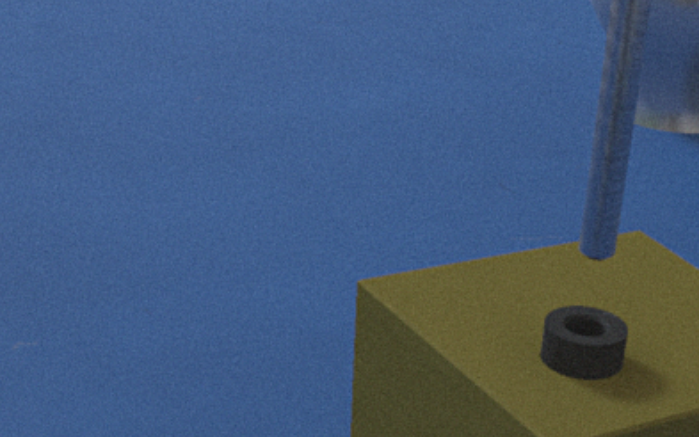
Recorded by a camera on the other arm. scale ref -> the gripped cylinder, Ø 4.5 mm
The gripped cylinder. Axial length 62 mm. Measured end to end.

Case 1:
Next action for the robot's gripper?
It's lined up and straight, so slide it straight in.
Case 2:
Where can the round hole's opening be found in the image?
(586, 325)
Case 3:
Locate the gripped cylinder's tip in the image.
(596, 254)
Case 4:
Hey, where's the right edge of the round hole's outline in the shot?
(606, 328)
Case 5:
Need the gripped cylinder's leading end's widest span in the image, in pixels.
27
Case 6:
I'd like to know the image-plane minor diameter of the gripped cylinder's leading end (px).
11
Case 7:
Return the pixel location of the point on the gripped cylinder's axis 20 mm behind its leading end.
(618, 97)
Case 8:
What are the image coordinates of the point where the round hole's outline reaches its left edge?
(566, 322)
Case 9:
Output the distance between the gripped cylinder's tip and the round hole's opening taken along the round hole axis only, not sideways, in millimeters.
10
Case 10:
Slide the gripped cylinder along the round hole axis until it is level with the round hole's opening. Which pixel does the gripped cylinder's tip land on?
(586, 325)
